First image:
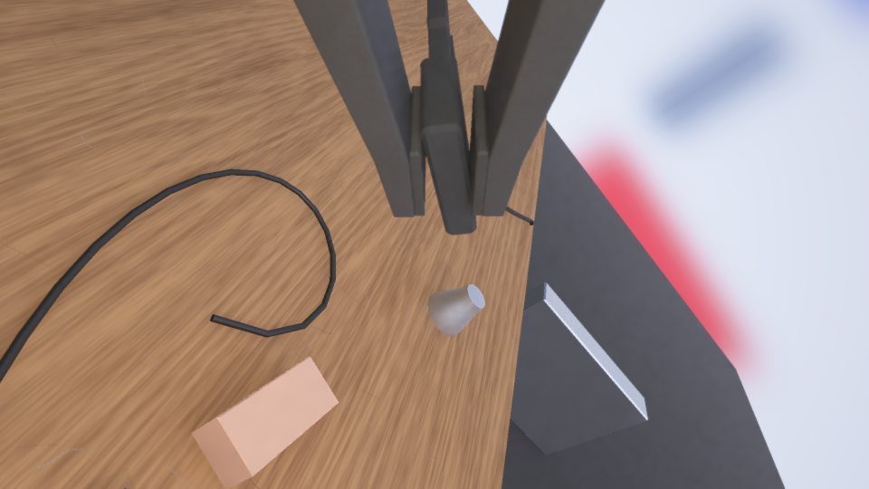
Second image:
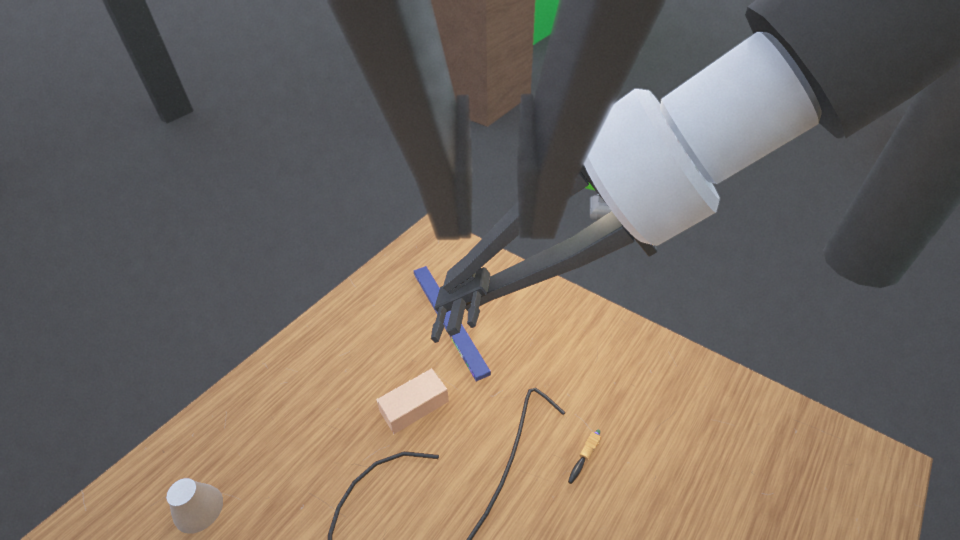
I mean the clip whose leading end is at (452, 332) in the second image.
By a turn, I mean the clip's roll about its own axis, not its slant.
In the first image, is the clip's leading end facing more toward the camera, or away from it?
Away
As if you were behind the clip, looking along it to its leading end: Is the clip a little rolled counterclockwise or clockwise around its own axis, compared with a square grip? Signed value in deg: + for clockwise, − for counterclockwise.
-7.8
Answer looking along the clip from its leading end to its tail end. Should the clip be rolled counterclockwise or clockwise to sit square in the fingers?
Counterclockwise
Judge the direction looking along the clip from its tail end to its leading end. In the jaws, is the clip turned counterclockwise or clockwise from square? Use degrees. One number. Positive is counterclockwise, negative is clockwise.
7.8
